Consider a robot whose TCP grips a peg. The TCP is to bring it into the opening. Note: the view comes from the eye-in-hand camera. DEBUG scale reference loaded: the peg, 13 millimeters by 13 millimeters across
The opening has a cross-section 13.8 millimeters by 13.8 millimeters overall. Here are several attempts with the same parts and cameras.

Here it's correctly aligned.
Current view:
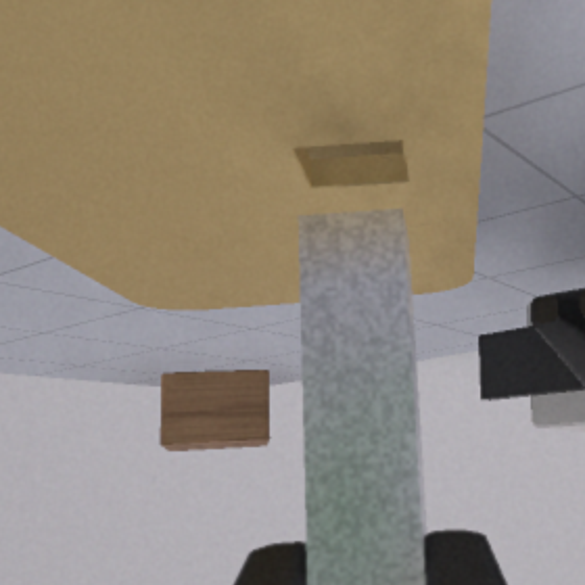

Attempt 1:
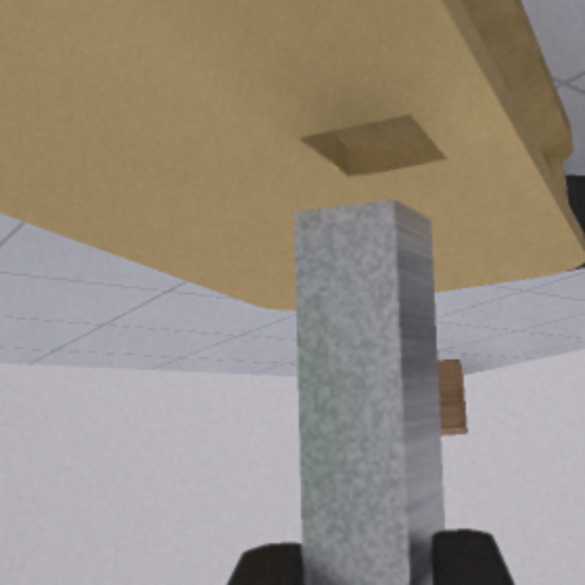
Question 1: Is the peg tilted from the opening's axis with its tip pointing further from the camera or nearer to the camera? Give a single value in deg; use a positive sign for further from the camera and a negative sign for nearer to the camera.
-7.7
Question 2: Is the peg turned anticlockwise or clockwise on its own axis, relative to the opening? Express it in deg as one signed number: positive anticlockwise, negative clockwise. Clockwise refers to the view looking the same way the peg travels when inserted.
0.7

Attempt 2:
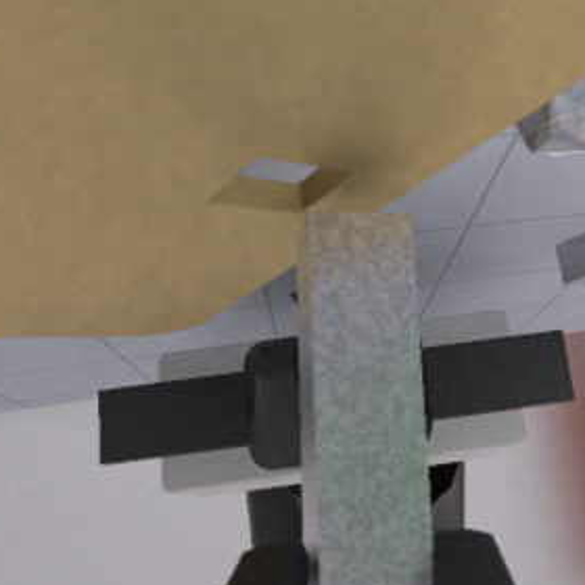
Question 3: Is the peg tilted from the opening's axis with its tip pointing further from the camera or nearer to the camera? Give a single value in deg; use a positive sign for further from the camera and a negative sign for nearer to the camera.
-0.7
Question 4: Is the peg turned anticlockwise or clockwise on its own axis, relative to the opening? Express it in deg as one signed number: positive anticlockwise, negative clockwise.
22.1

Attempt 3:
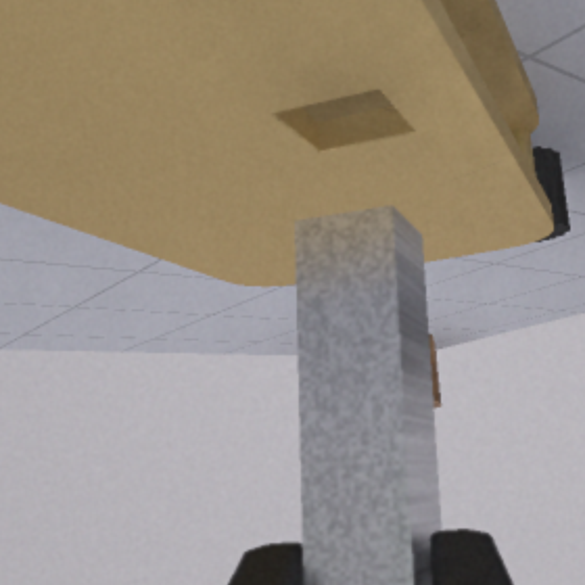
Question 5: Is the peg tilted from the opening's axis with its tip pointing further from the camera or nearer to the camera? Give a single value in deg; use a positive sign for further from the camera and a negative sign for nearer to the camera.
1.7
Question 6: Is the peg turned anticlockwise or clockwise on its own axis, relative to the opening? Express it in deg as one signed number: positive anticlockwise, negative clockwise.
-1.3

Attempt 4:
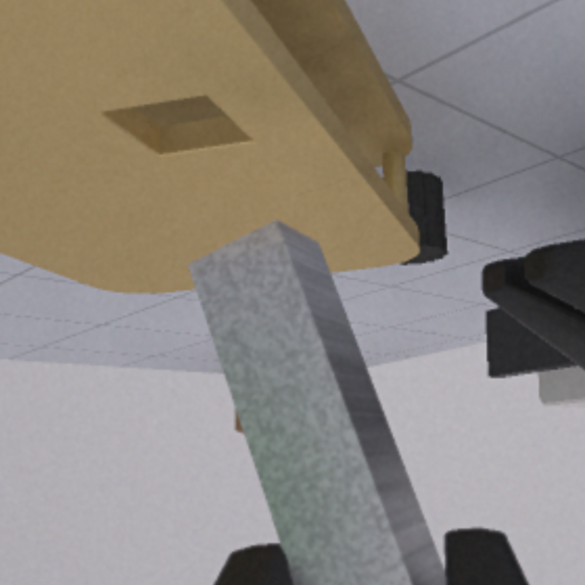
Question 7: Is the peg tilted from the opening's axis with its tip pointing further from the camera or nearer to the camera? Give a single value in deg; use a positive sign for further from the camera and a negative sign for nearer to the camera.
7.0
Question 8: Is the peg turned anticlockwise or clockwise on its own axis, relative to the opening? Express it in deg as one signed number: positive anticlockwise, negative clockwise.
4.7

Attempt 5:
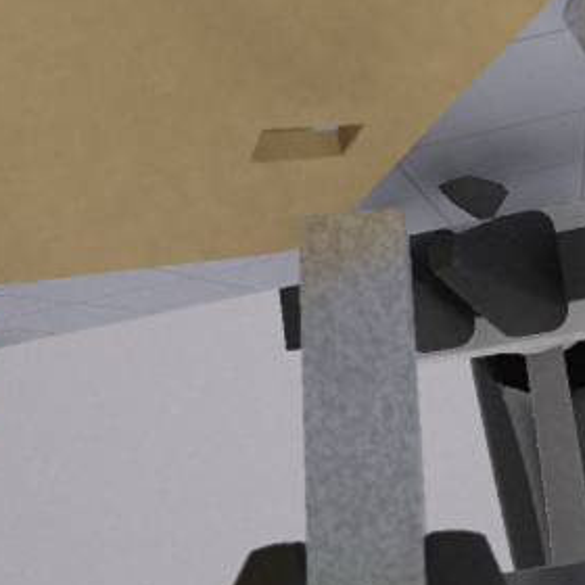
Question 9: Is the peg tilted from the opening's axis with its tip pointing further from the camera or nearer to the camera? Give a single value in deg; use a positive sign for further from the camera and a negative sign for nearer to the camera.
6.9
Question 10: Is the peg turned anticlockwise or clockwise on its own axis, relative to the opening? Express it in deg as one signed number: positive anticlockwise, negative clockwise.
21.3

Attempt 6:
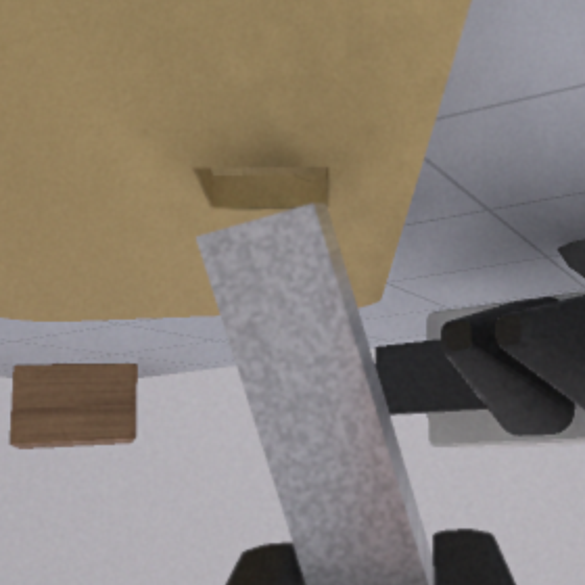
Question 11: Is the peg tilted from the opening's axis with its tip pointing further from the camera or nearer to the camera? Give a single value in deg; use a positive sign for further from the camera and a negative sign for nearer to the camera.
-15.2
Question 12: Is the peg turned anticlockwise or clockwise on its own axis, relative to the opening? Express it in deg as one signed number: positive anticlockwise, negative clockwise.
8.9

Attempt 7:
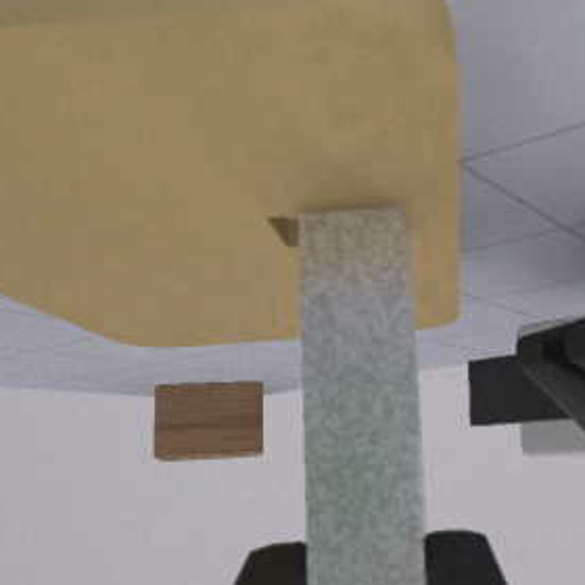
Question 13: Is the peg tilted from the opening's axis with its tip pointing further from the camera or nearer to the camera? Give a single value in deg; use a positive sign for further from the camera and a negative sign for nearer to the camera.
-0.9
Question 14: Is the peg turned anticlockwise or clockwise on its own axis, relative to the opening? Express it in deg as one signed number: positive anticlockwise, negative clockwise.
0.0
